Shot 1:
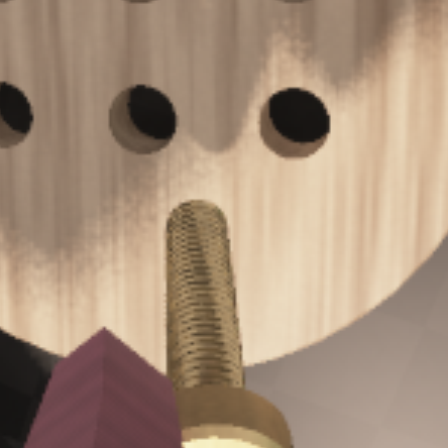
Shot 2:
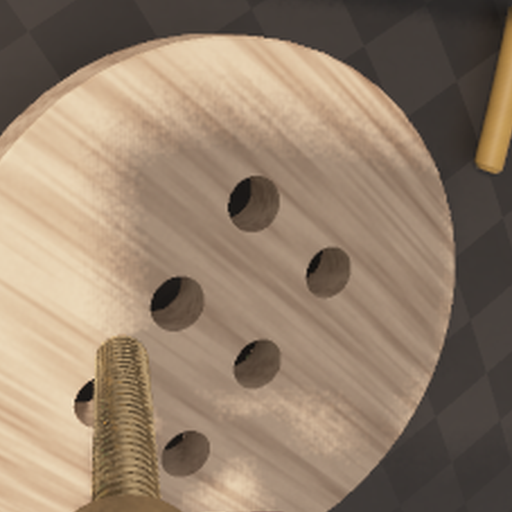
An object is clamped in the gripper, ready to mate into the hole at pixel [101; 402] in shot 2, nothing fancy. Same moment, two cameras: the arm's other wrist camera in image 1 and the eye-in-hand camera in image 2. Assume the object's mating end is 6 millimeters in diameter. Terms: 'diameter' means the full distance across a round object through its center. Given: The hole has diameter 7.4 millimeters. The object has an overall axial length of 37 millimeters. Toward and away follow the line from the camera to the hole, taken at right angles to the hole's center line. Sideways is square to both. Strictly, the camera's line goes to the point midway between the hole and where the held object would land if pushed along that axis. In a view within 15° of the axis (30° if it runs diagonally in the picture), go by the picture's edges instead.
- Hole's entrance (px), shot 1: [294, 123]
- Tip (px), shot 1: [196, 225]
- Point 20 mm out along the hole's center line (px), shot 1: [264, 172]
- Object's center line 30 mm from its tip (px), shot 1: [207, 428]
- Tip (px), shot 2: [121, 357]
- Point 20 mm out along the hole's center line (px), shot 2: [158, 485]
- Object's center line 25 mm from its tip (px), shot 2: [125, 496]
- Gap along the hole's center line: 1.06 cm
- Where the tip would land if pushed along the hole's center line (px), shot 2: [92, 323]
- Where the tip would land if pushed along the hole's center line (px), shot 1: [218, 196]
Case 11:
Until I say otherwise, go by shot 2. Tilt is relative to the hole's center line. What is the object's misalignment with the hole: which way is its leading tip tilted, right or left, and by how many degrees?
Right, 17 degrees
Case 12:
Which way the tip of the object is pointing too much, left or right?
It points too much to the right.
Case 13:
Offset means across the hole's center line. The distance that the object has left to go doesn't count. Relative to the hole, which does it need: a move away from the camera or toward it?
away
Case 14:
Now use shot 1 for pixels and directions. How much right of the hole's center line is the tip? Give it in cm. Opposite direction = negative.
-0.76
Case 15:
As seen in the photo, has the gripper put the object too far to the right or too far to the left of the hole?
It has put it too far to the left.
